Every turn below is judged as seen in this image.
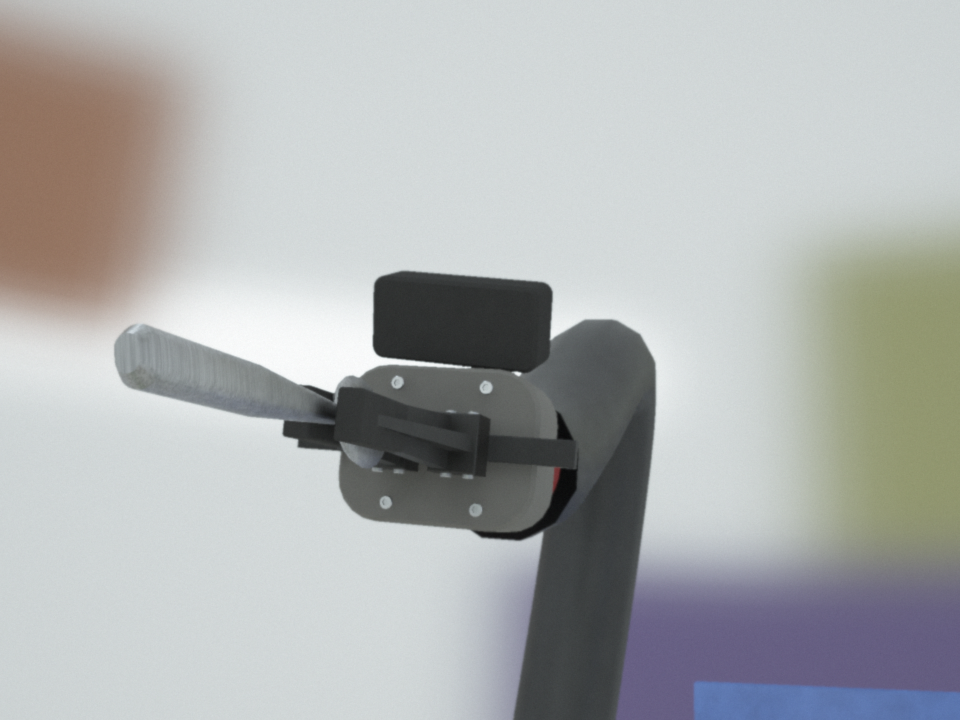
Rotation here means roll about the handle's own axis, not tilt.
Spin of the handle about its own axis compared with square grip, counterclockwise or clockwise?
counterclockwise
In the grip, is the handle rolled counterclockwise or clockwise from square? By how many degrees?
counterclockwise, 12 deg
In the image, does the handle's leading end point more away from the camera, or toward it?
toward
